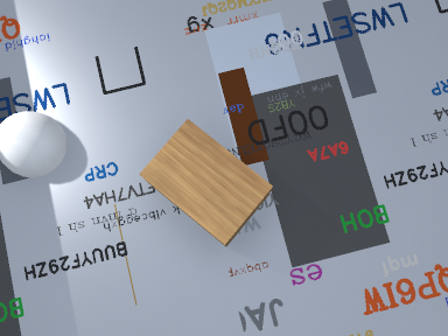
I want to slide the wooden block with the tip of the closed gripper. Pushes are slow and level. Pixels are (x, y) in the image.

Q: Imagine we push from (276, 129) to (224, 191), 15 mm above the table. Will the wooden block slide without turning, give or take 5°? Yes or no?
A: No
